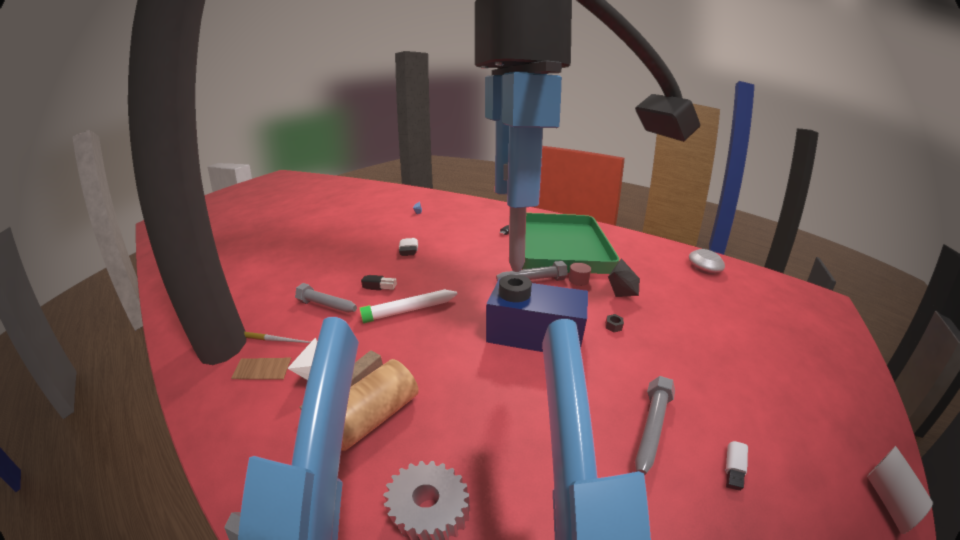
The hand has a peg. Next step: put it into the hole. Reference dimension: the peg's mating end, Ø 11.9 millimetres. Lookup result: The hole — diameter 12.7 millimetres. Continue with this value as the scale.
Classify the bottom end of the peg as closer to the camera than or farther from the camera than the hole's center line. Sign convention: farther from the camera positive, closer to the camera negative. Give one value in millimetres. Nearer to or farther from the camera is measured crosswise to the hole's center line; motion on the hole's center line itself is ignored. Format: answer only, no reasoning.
-13.5
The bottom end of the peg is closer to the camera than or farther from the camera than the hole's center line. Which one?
Closer
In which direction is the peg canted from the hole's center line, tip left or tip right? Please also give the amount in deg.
Right, 1°
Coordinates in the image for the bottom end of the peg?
(516, 270)
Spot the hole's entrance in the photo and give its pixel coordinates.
(515, 282)
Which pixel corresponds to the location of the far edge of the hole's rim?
(515, 278)
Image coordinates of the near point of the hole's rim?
(515, 286)
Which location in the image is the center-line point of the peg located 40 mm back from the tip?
(517, 218)
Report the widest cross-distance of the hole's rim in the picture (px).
16 px
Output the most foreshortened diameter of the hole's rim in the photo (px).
8 px
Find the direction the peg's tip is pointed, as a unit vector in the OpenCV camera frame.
[0.02, 0.91, 0.42]
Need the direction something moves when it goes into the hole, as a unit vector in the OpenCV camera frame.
[0.01, 0.88, 0.47]
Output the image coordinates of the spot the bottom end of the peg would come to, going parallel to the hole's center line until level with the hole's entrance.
(515, 291)
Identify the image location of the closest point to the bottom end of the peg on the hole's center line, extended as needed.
(516, 261)
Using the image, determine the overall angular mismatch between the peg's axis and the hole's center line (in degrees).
4°
